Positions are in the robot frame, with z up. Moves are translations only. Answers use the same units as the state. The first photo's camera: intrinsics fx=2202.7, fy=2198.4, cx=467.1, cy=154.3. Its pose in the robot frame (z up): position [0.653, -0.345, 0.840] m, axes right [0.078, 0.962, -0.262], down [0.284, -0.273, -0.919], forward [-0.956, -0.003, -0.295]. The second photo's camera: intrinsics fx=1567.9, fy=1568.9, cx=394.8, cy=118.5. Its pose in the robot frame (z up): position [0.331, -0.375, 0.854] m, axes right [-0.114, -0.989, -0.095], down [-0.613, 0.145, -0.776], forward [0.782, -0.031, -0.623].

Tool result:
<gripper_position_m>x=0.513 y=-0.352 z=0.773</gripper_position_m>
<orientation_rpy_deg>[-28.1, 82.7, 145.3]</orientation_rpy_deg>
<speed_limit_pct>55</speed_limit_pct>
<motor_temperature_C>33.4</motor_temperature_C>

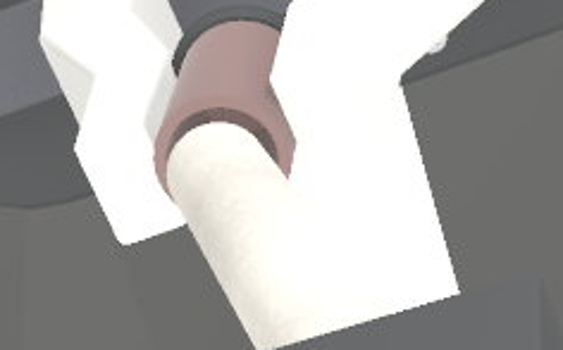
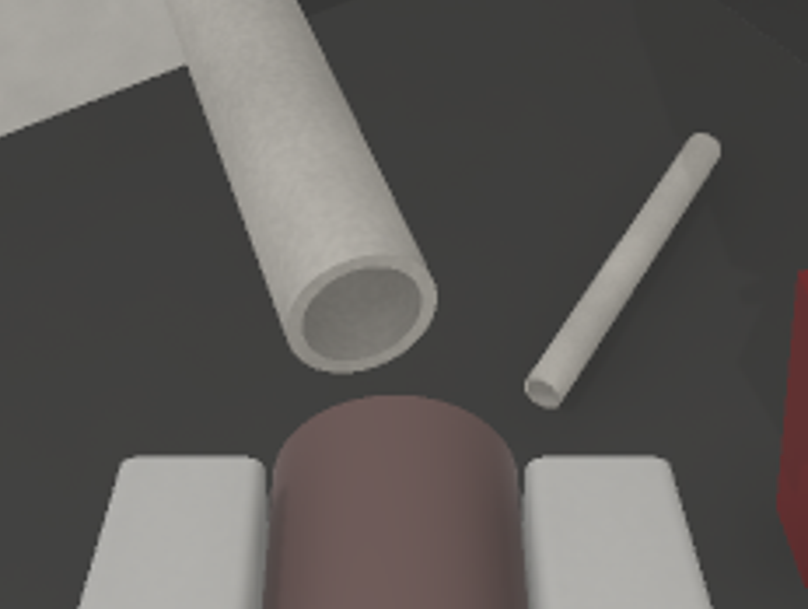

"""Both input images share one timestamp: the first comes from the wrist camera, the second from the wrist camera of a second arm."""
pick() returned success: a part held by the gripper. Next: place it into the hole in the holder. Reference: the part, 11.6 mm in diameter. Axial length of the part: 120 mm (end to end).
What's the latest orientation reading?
[-28.1, 82.7, 145.3]

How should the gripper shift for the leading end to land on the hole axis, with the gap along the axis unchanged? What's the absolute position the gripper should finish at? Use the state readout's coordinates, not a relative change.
x=0.512 y=-0.354 z=0.769
